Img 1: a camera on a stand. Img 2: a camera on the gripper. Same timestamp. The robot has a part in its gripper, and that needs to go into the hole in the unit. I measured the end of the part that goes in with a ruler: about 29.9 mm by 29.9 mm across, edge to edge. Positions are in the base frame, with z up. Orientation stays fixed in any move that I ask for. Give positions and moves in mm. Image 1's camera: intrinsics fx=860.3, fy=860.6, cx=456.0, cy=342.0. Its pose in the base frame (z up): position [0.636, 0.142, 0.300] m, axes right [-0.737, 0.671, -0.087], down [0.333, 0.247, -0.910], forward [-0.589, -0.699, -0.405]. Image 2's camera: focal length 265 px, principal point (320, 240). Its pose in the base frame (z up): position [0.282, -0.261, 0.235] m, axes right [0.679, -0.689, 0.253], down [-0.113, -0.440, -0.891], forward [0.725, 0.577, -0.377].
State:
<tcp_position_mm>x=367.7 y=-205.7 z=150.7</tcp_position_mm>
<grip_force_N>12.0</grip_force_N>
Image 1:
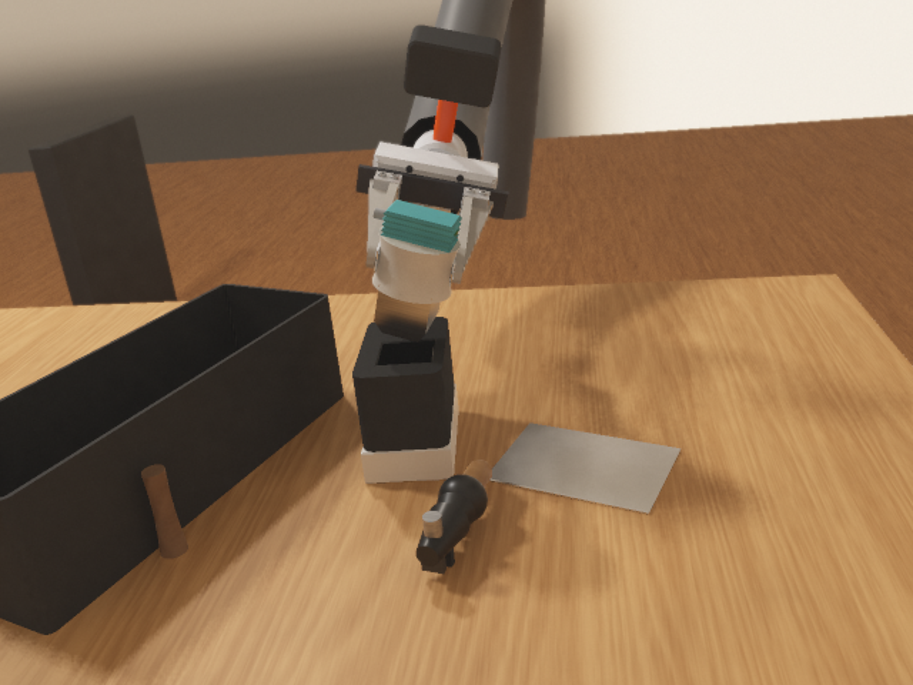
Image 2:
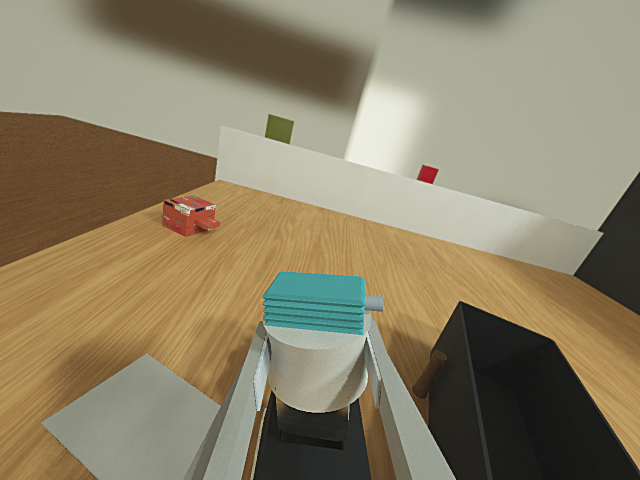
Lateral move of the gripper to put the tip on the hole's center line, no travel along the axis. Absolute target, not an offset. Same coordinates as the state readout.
x=373.2 y=-199.6 z=150.7
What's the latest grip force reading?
12.0 N
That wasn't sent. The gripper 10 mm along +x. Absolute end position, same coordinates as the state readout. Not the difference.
x=377.7 y=-205.7 z=150.7
